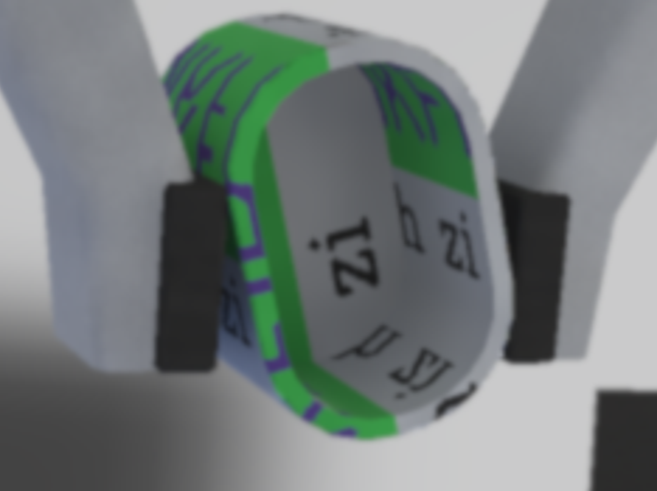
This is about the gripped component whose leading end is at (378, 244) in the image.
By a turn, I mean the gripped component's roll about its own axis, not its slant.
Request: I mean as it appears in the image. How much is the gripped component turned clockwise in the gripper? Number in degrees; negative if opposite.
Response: -16
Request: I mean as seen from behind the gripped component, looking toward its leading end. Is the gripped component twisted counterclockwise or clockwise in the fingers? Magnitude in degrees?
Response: 16° clockwise
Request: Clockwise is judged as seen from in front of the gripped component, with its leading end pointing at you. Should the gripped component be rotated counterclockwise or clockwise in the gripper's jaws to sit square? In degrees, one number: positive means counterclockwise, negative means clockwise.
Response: -16
